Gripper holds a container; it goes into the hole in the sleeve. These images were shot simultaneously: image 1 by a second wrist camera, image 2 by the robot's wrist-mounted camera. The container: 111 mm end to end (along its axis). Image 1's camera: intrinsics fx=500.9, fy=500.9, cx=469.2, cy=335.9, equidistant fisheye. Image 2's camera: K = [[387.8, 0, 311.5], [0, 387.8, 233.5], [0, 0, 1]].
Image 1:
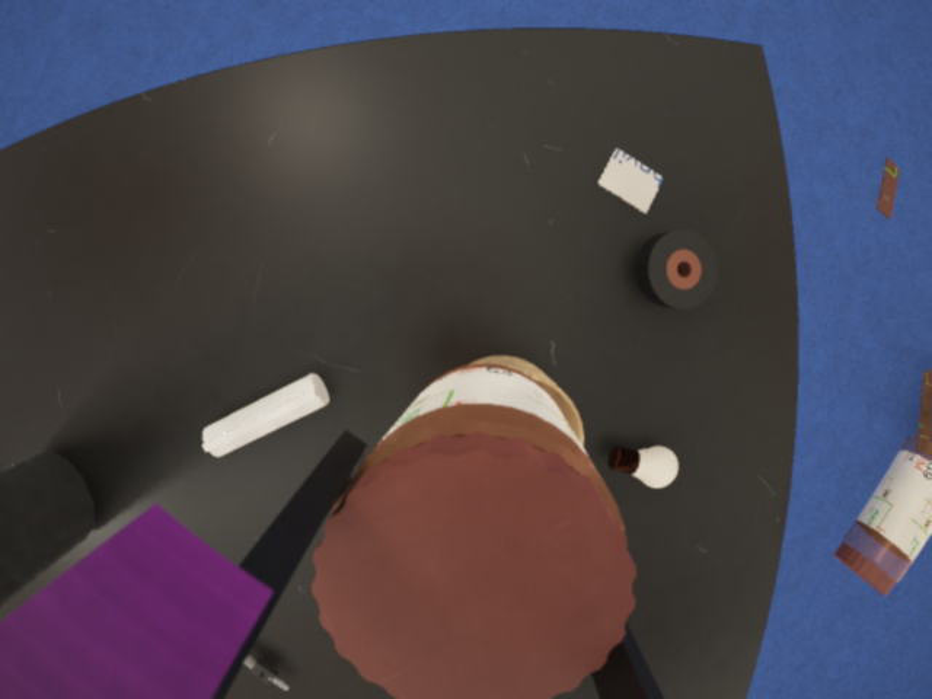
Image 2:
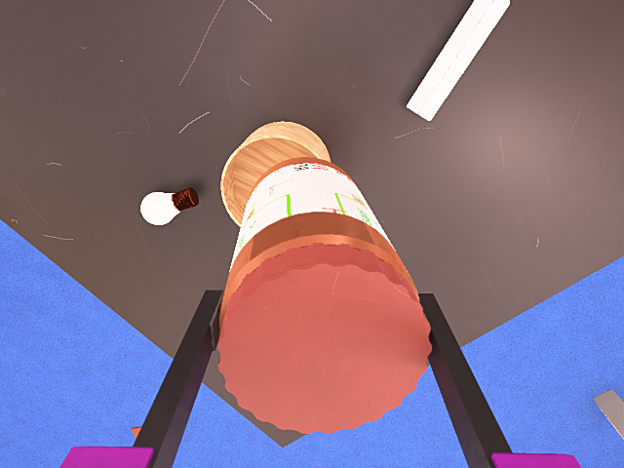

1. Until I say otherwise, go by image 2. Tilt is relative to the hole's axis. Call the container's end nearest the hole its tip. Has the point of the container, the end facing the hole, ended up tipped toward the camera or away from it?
Away from it
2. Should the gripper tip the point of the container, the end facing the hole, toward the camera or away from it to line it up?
Toward the camera
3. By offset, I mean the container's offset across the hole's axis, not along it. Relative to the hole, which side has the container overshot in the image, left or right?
Right
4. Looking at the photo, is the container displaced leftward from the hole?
No
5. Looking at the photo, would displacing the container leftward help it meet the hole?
Yes
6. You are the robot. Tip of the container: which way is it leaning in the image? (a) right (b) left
b
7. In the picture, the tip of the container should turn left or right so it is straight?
right
